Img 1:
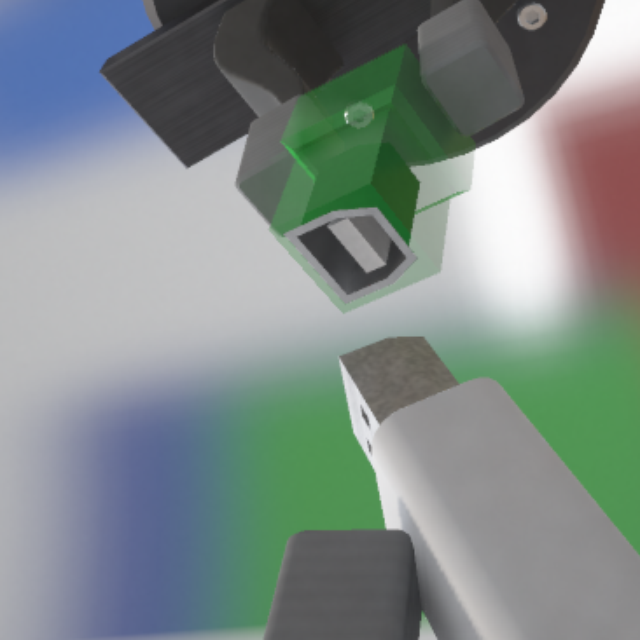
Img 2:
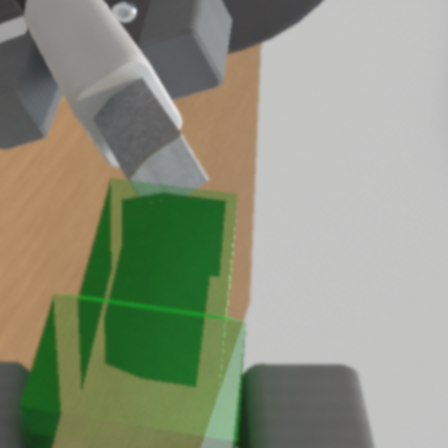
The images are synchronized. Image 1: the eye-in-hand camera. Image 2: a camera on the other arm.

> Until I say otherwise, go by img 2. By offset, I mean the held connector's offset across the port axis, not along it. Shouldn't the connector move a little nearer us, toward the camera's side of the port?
Yes
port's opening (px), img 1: [356, 251]
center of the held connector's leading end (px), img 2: [167, 177]
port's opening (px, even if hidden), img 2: [171, 233]
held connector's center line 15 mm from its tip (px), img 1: [460, 491]

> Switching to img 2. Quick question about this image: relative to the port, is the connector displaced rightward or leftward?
It's displaced leftward.
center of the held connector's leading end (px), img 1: [386, 377]

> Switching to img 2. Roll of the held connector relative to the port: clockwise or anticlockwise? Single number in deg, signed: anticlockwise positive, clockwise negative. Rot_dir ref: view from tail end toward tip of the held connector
-26.2

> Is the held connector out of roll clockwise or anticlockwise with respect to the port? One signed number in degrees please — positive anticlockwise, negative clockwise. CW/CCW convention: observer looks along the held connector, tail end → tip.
-26.2
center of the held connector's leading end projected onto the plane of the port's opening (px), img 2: [149, 268]

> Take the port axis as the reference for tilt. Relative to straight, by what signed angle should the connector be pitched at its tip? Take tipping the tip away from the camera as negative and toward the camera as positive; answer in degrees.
-10.0°

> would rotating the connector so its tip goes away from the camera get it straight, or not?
yes
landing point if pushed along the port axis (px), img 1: [403, 279]
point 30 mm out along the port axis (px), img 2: [206, 43]
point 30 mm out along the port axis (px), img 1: [283, 542]
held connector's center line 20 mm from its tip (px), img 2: [107, 81]

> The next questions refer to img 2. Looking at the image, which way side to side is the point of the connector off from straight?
Right

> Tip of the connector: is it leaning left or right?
Right.

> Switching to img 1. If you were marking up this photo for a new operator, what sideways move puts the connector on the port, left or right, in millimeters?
Left, 4.9 mm

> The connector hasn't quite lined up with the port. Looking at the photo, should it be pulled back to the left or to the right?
It should be pulled back to the left.

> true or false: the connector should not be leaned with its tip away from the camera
true
